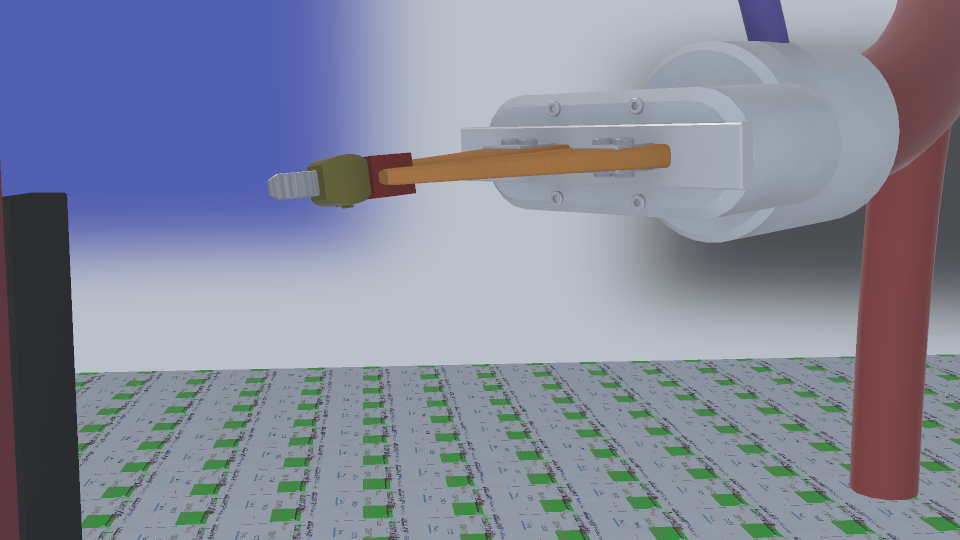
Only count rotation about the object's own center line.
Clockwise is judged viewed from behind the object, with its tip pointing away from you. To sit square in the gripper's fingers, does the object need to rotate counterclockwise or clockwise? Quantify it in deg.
7 deg counterclockwise
